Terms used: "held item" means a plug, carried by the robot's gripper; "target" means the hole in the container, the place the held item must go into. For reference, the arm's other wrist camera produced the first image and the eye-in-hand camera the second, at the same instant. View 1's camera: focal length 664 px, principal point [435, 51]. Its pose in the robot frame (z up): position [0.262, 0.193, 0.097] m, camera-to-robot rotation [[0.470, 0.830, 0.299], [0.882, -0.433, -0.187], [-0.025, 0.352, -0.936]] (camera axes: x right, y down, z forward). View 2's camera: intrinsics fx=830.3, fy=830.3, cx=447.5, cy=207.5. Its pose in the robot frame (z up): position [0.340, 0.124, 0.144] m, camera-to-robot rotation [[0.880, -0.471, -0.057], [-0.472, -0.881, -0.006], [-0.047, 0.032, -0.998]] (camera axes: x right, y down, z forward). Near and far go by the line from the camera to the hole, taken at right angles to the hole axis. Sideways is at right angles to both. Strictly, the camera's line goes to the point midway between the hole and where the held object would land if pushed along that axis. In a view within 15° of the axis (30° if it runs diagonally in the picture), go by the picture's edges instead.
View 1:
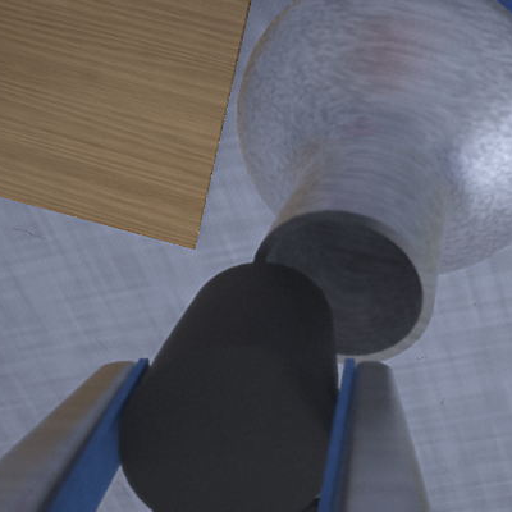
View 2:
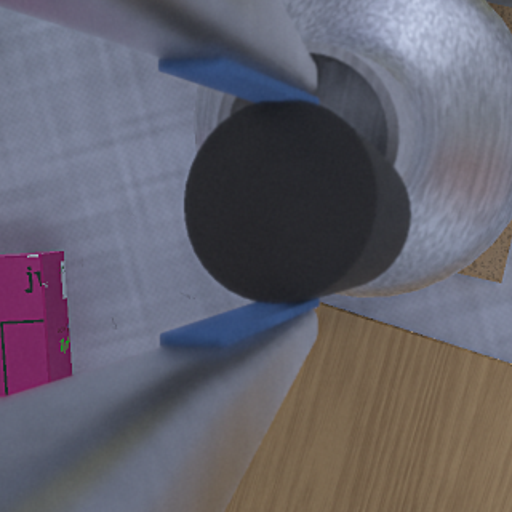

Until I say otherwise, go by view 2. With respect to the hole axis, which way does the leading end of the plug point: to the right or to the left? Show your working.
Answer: Leading end at [340, 216]
20 mm back along its center line: [289, 202]
If it were straight, that would be at [311, 234]
The difference has a component of 22.4 px to the left
At about 7.37 px/mm, that's 22.4 / 7.37 = 3.0 mm
Its rear end leans asin(3.0 / 20) = 9° that way, so its leading end points to the right
Answer: right
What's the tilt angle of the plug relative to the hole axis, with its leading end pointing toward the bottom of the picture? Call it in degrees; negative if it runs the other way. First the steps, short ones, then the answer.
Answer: Leading end at [340, 216]
20 mm back along its center line: [289, 202]
If it were straight, that would be at [311, 234]
The difference has a component of 30.9 px toward the top of the picture
At about 7.41 px/mm, that's 30.9 / 7.41 = 4.2 mm
Its rear end leans asin(4.2 / 20) = 12° that way, so its leading end points toward the bottom of the picture
Answer: +12
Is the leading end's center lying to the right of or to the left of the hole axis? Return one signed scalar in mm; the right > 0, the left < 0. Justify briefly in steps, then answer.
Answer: Leading end at [340, 216], hole at [307, 135]
Gap along the axis ≈ 3.3 mm
Pushed straight in, it lands at [344, 213]
Its miss has a component of 35.8 px to the right
Scale that way ≈ 6.15 px/mm
Offset = 35.8 / 6.15 = 5.8 mm
Answer: +5.8
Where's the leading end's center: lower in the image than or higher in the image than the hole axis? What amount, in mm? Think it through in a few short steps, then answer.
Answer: Leading end at [340, 216], hole at [307, 135]
Gap along the axis ≈ 3.3 mm
Pushed straight in, it lands at [344, 213]
Its miss has a component of 78.4 px toward the bottom of the picture
Scale that way ≈ 6.21 px/mm
Offset = 78.4 / 6.21 = 12.6 mm
Answer: lower, 12.6 mm
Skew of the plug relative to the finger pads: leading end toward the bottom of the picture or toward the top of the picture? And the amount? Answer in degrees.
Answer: down, 6°
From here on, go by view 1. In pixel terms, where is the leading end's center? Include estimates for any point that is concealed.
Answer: [260, 328]
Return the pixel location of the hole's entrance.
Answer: [341, 290]
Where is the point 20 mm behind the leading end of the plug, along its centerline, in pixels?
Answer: [237, 420]
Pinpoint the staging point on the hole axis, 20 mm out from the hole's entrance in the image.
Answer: [305, 393]
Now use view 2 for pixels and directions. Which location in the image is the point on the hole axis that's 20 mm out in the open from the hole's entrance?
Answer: [273, 138]
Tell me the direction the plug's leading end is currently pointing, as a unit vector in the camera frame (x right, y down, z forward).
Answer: [0.21, 0.10, 0.97]
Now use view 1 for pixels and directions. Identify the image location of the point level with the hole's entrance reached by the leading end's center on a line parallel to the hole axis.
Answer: [267, 314]
